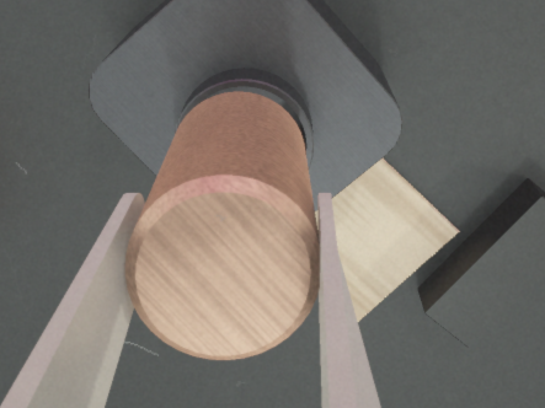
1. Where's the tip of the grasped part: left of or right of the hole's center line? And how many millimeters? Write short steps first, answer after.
Tip at (238,154), hole at (243,146)
Gap along the axis ≈ 9.8 mm
Pushed straight in, it lands at (241,138)
Its miss has a component of 3.5 px left
Scale that way ≈ 4.03 px/mm
Offset = 3.5 / 4.03 = 0.9 mm
=> left, 0.9 mm
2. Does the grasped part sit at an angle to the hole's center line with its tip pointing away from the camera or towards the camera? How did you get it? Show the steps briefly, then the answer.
Tip at (238,154)
50 mm back along its center line: (226,249)
If it were straight, that would be at (220,270)
The difference has a component of 20.6 px towards the camera
At about 5.41 px/mm, that's 20.6 / 5.41 = 3.8 mm
Its tail end leans asin(3.8 / 50) = 4° that way, so its tip points away from the camera
=> away
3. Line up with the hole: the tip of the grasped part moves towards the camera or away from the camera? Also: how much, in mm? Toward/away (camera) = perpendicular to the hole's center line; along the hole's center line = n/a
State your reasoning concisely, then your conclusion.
Tip at (238,154), hole at (243,146)
Gap along the axis ≈ 9.8 mm
Pushed straight in, it lands at (241,138)
Its miss has a component of 8.0 px towards the camera
Scale that way ≈ 3.78 px/mm
Offset = 8.0 / 3.78 = 2.1 mm
=> away, 2.1 mm
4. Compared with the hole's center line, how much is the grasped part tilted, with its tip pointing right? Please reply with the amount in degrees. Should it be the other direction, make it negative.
-1
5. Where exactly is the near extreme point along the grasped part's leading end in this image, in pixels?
(247,98)
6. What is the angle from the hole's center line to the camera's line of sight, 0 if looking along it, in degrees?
22°
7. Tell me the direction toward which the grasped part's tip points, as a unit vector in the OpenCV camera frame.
[-0.05, -0.14, 0.99]
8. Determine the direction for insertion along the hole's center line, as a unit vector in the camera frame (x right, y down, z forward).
[-0.02, -0.21, 0.98]
